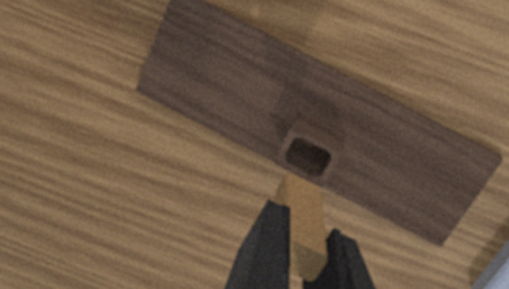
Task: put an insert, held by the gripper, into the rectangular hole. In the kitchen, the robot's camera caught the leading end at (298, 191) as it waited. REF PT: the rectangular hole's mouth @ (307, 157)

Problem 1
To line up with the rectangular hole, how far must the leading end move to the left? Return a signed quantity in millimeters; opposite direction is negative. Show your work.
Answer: Leading end at (298, 191), rectangular hole at (307, 157)
Gap along the axis ≈ 20.5 mm
Pushed straight in, it lands at (308, 162)
Its miss has a component of 2.8 px to the right
Scale that way ≈ 3.33 px/mm
Offset = 2.8 / 3.33 = 0.8 mm
Answer: 0.8
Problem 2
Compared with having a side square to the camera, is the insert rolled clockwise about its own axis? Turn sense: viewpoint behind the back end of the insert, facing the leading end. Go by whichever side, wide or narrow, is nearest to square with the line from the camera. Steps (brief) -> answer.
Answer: Across its leading end, its midline runs from (280, 183) to (316, 200)
Square to the camera, that would run from (277, 191) to (319, 191)
So it's rolled about 29° clockwise
Answer: Yes
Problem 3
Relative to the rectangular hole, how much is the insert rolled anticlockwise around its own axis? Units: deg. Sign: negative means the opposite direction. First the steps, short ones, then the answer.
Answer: Across its leading end, its midline runs from (280, 183) to (316, 200)
Matched to the rectangular hole, that would run from (279, 183) to (316, 199)
So it's rolled about 2° clockwise
Answer: -2
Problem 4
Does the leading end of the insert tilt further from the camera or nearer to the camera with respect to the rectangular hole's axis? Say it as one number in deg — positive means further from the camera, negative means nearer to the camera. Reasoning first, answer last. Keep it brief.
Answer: Leading end at (298, 191)
30 mm back along its center line: (299, 255)
If it were straight, that would be at (278, 248)
The difference has a component of 0.0 px nearer to the camera
At about 3.79 px/mm, that's 0.0 / 3.79 = 0.0 mm
Its back end leans asin(0.0 / 30) = 0° that way
Answer: 0
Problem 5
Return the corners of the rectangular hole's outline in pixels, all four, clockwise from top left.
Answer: (295, 134), (333, 154), (319, 179), (281, 160)
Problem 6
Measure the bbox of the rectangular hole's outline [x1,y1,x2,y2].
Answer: [281, 134, 333, 179]
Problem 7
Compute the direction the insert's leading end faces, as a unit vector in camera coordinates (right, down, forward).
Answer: [0.00, -0.43, 0.90]
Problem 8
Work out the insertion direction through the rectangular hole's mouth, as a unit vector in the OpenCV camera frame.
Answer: [0.16, -0.38, 0.91]
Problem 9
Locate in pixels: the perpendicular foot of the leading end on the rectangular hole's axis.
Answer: (297, 186)
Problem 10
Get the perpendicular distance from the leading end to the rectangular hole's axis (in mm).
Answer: 1.7 mm
